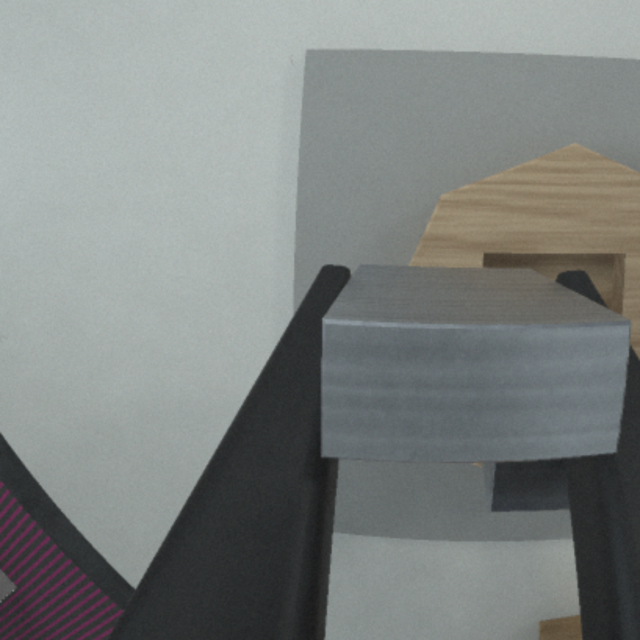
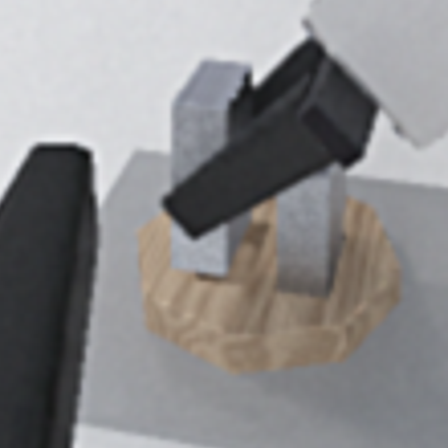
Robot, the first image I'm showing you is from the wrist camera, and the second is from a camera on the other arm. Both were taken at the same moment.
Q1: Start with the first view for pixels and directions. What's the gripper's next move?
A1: Swing the held block's back end 4.2° left, pivoting on its tip. Shift the held block 21.9 mm right. Then push it straight in.
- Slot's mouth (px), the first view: (554, 290)
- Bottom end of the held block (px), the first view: (444, 307)
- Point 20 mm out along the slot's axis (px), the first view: (577, 309)
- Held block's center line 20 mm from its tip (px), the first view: (455, 335)
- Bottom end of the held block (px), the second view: (213, 242)
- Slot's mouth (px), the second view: (234, 250)
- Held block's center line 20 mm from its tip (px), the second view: (213, 170)
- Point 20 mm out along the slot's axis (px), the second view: (233, 187)
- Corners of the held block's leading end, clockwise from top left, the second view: (202, 211), (252, 218), (225, 276), (172, 269)
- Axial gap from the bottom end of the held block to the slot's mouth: 17.6 mm
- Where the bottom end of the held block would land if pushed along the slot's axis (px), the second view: (215, 301)
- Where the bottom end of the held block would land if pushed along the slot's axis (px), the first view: (444, 290)

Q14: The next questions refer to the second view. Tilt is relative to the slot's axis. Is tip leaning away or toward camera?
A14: toward
